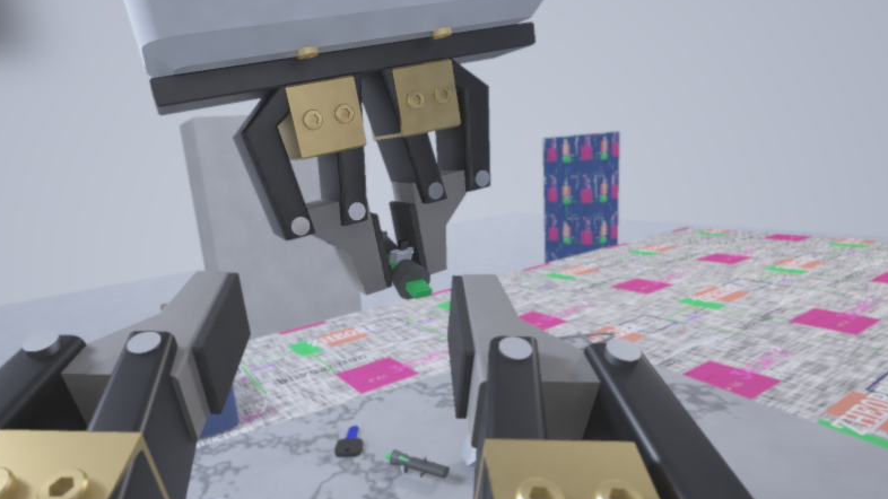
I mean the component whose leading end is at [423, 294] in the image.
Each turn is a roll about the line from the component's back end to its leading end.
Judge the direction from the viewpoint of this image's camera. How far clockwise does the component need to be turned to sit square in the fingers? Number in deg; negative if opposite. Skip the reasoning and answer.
-10
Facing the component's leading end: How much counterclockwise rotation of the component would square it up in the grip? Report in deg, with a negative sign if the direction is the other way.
10
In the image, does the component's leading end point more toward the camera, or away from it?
toward
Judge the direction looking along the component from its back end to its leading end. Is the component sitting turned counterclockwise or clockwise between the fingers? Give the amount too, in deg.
counterclockwise, 10°
